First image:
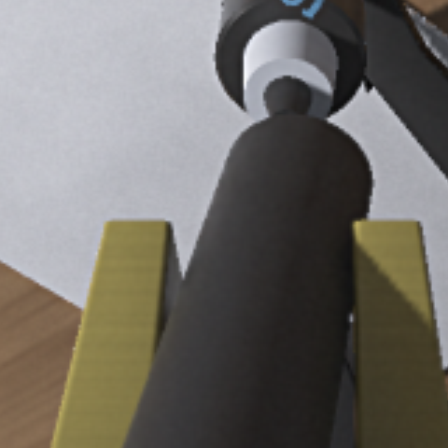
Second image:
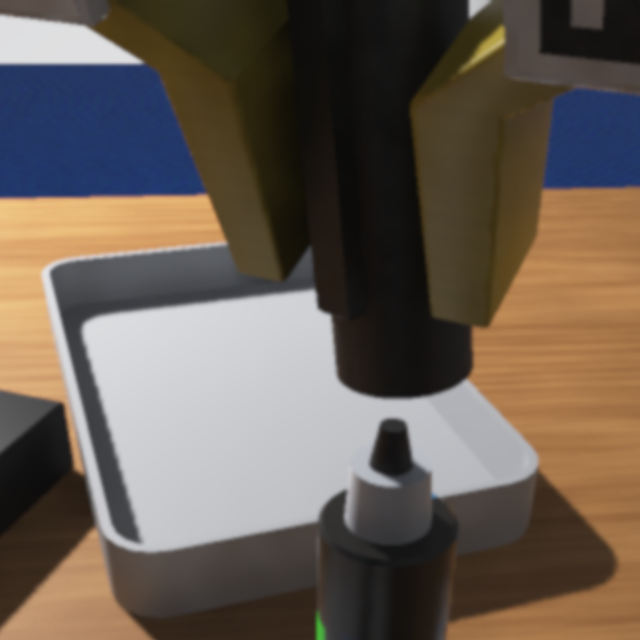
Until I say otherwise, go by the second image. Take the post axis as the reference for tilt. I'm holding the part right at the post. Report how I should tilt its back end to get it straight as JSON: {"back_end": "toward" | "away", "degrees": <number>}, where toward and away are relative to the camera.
{"back_end": "toward", "degrees": 3}
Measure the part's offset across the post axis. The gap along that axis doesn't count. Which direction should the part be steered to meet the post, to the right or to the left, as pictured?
It should be steered to the left.
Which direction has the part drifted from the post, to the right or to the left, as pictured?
It has drifted to the right.
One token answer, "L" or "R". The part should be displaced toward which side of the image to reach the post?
L
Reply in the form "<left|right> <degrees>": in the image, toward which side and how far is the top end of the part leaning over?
left 6
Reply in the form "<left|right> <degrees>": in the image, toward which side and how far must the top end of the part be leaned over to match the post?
right 6
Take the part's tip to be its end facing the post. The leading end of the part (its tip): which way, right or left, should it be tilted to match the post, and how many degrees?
Left, 6°
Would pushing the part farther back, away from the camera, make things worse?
No
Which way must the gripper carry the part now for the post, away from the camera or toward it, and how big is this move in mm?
Away from the camera, 2.0 mm.
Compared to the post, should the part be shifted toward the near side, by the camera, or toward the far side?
Toward the far side, 2.0 mm.
